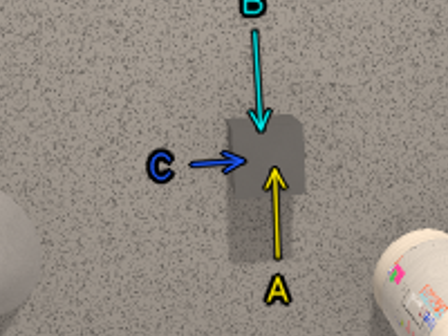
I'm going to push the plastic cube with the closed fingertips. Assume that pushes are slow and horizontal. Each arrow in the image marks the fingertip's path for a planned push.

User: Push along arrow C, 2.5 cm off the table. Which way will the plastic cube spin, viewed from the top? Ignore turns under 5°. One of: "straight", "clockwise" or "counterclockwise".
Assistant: straight
